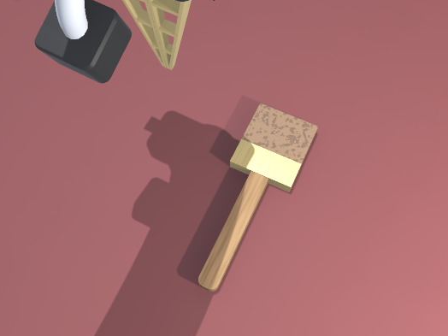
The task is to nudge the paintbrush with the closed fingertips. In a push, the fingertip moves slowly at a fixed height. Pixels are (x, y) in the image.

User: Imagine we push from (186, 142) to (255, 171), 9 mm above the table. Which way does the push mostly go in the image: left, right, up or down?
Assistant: right

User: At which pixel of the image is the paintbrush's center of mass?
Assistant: (260, 174)

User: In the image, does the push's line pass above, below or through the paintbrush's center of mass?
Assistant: Through it

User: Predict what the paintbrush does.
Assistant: It slides along with almost no turn.
